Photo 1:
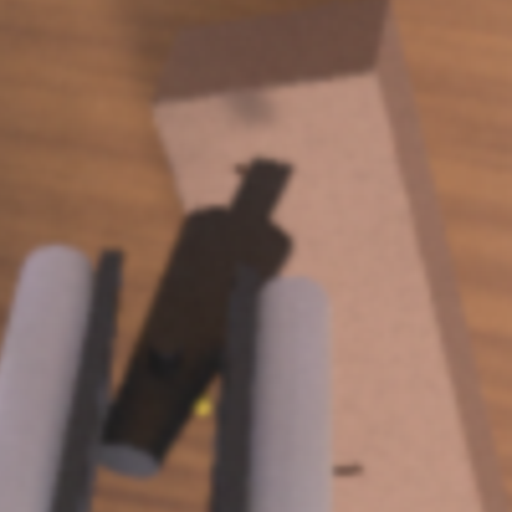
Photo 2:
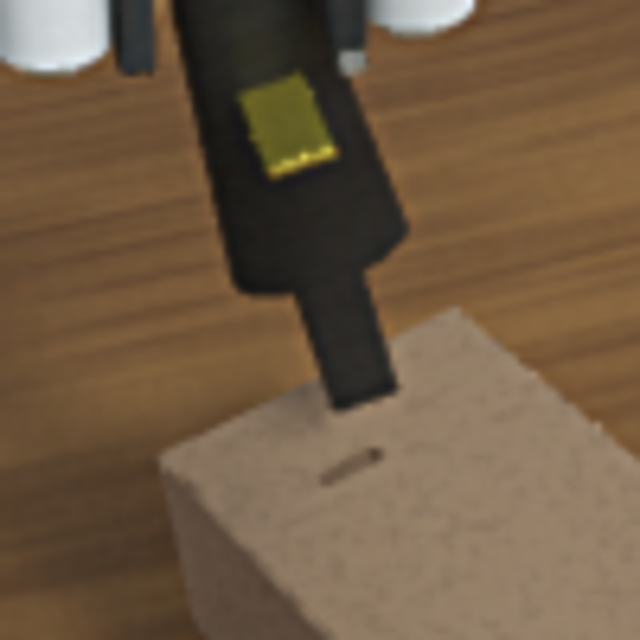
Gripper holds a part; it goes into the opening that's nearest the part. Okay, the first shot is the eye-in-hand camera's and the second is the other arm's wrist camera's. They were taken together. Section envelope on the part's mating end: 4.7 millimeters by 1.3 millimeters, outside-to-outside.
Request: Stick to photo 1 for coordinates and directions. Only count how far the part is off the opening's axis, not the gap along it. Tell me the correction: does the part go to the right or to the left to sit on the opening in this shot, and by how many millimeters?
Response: To the left, 1.6 millimeters
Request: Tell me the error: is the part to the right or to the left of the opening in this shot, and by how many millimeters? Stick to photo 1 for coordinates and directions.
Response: To the right, 1.6 millimeters
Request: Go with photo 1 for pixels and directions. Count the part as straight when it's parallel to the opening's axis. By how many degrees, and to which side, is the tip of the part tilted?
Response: 6° to the right
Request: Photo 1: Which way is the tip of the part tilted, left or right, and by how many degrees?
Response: Right, 6 degrees
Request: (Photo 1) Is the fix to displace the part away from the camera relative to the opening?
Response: Yes
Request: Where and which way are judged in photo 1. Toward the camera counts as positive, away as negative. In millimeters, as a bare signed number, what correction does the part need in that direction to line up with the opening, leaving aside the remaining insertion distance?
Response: -3.0
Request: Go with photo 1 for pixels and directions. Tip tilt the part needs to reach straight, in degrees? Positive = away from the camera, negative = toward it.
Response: +3°
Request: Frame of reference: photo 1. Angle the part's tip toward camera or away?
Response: away
